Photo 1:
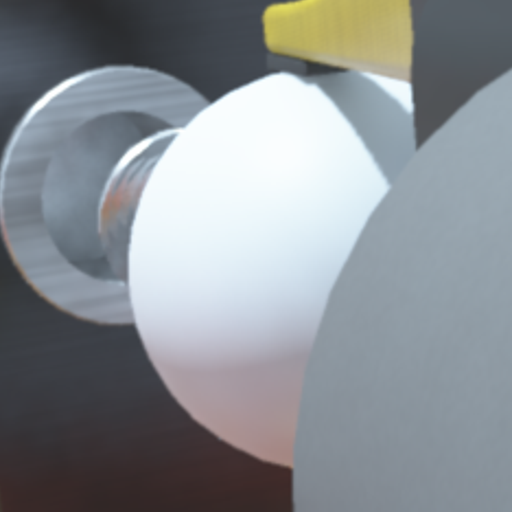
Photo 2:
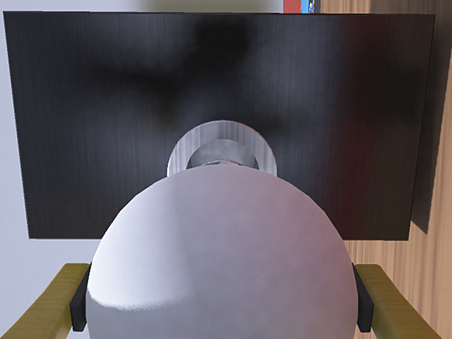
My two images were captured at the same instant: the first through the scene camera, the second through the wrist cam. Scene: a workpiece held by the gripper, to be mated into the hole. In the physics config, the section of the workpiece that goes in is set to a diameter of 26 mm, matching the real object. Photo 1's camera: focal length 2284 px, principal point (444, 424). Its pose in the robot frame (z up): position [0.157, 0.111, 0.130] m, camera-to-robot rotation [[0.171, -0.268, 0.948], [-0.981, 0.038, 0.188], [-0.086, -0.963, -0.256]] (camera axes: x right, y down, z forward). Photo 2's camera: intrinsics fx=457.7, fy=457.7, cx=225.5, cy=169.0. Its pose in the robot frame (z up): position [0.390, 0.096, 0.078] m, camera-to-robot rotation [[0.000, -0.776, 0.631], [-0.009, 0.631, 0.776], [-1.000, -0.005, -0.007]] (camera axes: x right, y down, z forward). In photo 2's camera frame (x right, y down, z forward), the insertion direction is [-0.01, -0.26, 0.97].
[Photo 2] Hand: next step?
It's lined up and straight, so slide it straight in.
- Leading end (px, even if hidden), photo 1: (179, 217)
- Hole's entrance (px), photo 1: (126, 198)
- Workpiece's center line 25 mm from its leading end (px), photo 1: (240, 238)
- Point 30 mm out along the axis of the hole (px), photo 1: (191, 221)
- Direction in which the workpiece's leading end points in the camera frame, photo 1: [-0.43, -0.20, 0.88]
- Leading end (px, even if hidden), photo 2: (222, 198)
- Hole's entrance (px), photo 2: (222, 175)
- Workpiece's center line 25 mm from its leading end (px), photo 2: (222, 230)
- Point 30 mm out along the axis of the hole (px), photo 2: (222, 203)
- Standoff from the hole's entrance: 25.1 mm
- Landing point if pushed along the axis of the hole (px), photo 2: (222, 175)
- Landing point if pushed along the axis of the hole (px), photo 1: (125, 198)
